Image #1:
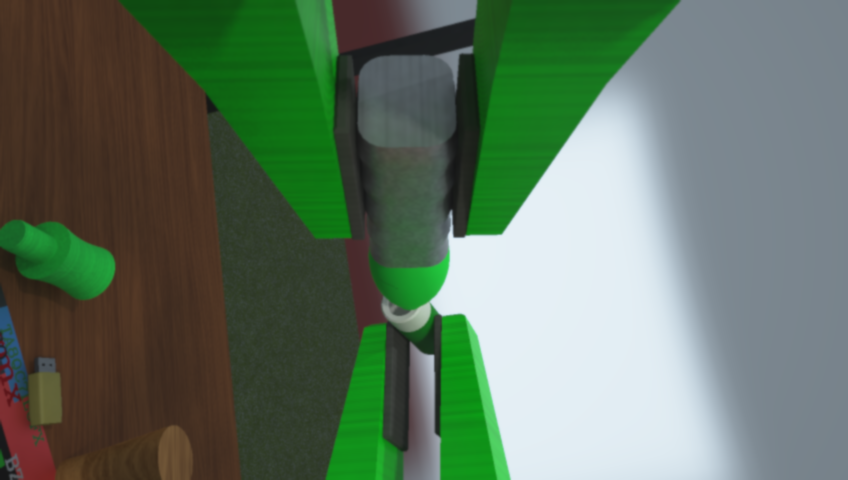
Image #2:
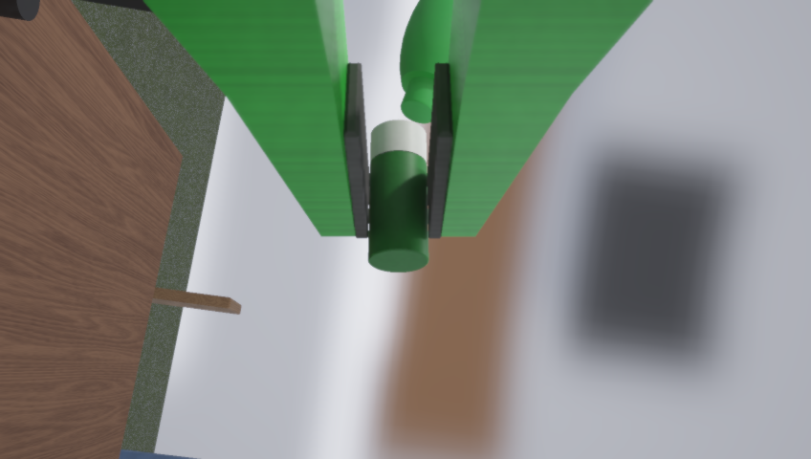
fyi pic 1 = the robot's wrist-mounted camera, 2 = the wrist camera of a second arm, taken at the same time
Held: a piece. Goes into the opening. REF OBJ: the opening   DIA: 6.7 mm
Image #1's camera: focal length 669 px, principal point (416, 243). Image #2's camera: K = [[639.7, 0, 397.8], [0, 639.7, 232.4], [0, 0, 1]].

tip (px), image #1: (410, 296)
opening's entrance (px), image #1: (401, 301)
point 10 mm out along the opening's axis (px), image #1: (385, 283)
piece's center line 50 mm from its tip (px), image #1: (407, 160)
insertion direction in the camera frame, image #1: [0.31, 0.44, 0.84]
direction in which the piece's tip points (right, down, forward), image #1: [0.00, 0.47, 0.89]
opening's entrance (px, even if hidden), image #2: (398, 134)
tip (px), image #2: (417, 112)
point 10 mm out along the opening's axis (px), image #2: (398, 87)
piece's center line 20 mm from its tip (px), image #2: (449, 28)
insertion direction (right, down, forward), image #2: [0.00, 0.91, -0.42]
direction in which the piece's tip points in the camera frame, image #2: [-0.31, 0.86, -0.40]
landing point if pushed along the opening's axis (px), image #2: (417, 131)
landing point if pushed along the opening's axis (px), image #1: (415, 303)
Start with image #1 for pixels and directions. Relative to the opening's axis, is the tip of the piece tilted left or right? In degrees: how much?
left, 18°
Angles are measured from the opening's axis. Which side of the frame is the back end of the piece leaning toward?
Right
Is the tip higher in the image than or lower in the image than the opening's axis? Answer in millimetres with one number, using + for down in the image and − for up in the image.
+1
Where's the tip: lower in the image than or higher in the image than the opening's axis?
lower
